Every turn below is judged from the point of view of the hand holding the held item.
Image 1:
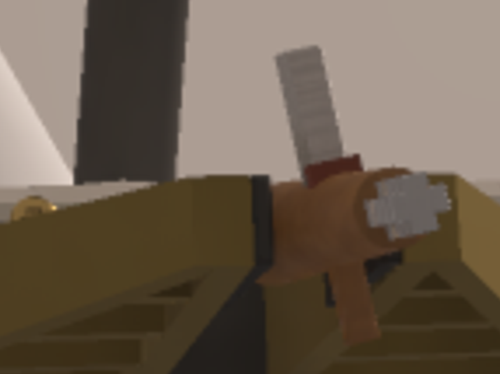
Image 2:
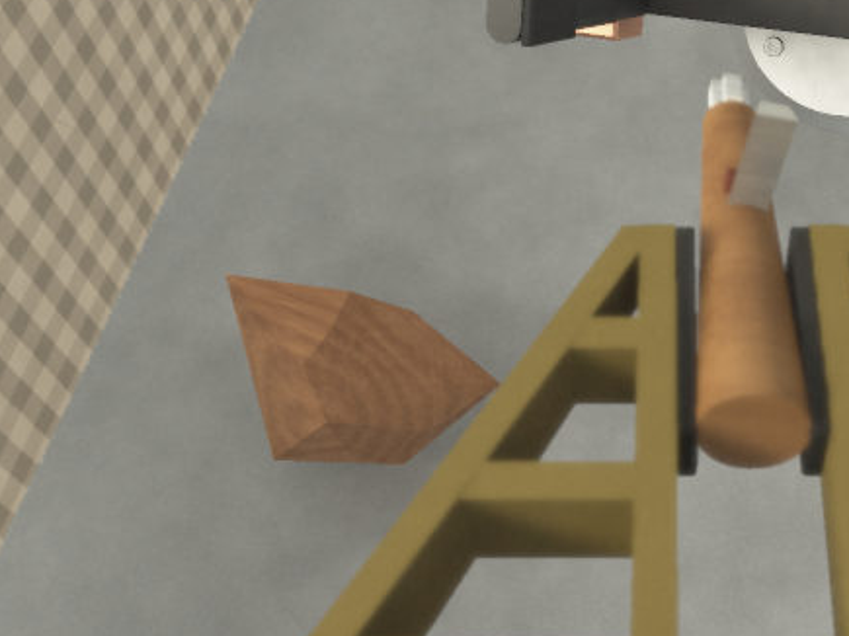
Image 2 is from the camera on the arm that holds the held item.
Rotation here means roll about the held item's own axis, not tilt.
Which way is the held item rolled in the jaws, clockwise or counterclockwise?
clockwise
